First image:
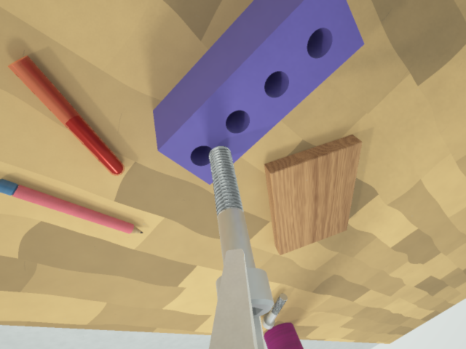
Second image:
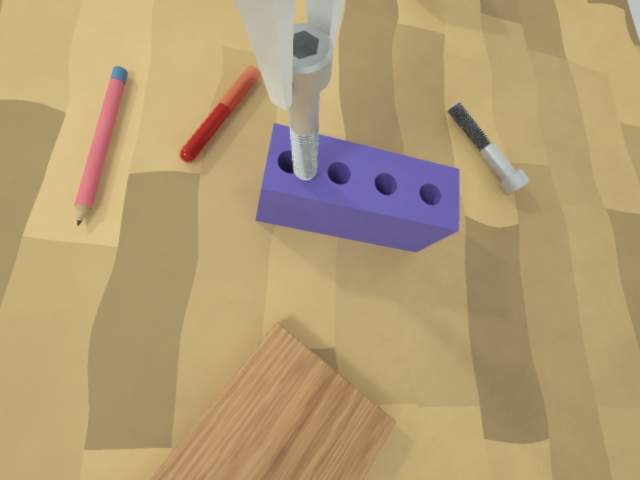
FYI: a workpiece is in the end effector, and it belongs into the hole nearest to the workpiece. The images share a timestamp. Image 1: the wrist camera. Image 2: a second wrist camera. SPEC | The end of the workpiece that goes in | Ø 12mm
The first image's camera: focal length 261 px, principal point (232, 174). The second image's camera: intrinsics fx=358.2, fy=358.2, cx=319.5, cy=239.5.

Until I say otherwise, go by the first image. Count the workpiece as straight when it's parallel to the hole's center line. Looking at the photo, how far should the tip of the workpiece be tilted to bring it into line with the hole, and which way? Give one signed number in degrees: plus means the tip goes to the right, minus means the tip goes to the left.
-10°
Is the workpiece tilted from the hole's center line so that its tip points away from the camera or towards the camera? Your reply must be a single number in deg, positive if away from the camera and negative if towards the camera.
-6
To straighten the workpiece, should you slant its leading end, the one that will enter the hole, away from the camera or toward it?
away
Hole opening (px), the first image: (202, 156)
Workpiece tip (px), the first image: (220, 153)
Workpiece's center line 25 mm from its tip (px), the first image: (226, 189)
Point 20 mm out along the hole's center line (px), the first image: (210, 178)
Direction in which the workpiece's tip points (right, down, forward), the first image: [-0.15, -0.72, 0.67]
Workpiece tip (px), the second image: (305, 170)
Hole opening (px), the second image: (290, 161)
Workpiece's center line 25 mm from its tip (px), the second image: (304, 143)
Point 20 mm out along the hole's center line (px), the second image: (296, 141)
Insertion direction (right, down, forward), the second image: [-0.23, 0.27, 0.93]
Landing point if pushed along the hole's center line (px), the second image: (304, 173)
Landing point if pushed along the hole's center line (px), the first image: (218, 150)
